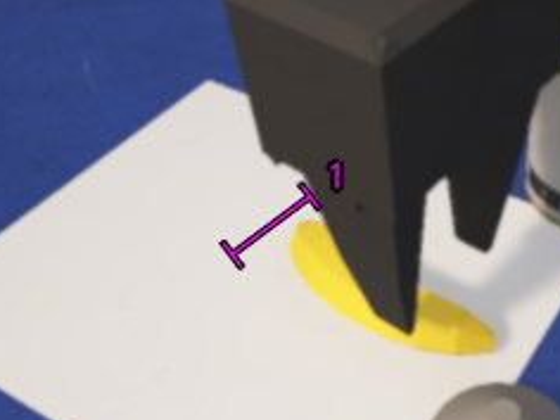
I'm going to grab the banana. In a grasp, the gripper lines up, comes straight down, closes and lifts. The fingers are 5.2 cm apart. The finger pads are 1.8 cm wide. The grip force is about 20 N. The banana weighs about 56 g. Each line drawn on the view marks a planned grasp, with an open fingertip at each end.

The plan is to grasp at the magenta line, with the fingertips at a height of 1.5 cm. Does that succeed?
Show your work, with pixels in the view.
Open fingertips: (232, 254) and (309, 196)
Way in: clear.
Between the pads: nothing. They close 0.1 cm short of it.
Answer: No.
